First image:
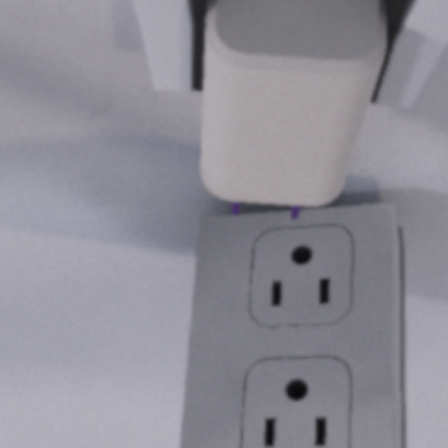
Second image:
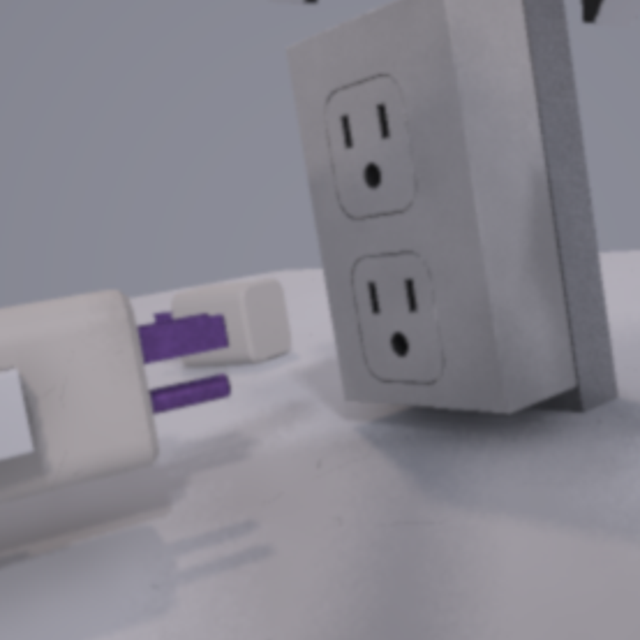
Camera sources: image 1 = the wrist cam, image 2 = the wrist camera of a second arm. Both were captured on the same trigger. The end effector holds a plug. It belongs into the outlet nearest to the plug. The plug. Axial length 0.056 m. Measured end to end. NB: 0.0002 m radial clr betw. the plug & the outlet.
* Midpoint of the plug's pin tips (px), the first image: (265, 184)
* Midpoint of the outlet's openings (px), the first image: (301, 274)
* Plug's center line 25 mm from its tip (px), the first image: (277, 111)
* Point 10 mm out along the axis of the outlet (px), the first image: (294, 256)
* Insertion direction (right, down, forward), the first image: [0.25, 0.36, 0.90]
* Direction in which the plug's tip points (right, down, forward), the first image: [-0.05, 0.35, 0.93]
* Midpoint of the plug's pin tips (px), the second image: (222, 355)
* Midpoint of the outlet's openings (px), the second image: (395, 319)
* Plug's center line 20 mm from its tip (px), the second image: (117, 377)
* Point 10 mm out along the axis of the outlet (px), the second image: (362, 327)
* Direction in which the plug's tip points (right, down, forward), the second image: [0.90, -0.18, 0.40]
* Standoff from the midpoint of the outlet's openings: 0.045 m
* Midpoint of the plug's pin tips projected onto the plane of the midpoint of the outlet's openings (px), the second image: (394, 310)
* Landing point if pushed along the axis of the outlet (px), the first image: (300, 281)
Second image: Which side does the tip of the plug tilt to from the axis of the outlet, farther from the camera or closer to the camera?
Closer
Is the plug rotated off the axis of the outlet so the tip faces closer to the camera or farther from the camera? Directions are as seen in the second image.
Closer
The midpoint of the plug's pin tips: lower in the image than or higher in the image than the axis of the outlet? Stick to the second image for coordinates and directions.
Higher
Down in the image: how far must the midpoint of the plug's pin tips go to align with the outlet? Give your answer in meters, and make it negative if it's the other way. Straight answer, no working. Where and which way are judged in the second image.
+0.002
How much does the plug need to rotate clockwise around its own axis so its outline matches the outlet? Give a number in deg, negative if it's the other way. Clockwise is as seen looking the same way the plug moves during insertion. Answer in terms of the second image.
+1
